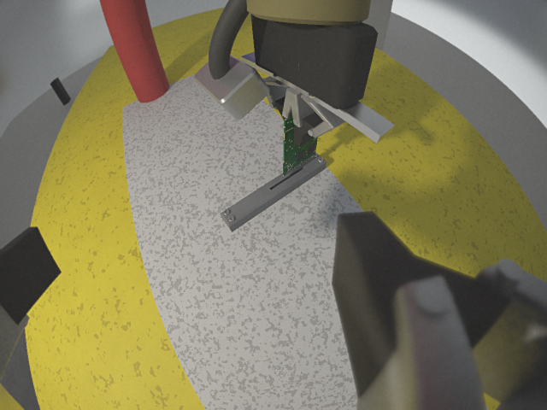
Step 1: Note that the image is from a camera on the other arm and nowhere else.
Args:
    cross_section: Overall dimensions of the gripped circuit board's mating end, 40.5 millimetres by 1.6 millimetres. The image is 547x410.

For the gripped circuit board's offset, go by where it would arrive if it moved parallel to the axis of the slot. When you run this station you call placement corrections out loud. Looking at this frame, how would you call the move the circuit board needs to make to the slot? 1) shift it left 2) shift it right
1
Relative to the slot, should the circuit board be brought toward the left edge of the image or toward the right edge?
It should be brought toward the left edge.
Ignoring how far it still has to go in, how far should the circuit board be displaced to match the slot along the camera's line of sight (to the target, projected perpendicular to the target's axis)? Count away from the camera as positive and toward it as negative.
-11.3 mm
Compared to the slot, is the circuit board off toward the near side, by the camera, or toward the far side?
Toward the far side, 11.3 mm.
